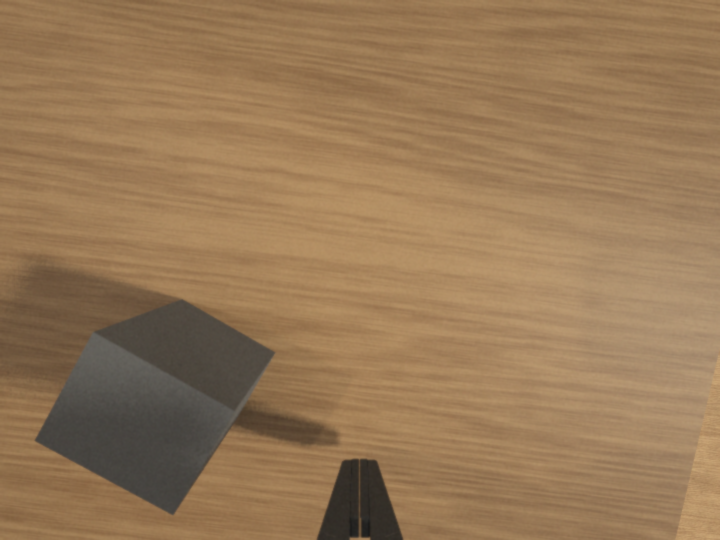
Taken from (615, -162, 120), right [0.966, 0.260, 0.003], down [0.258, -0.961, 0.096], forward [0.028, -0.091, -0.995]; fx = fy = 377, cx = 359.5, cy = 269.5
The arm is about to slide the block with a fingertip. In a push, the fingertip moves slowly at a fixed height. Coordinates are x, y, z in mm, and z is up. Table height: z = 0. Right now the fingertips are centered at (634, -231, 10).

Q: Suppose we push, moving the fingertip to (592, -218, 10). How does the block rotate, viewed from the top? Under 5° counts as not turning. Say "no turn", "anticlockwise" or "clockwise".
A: no turn
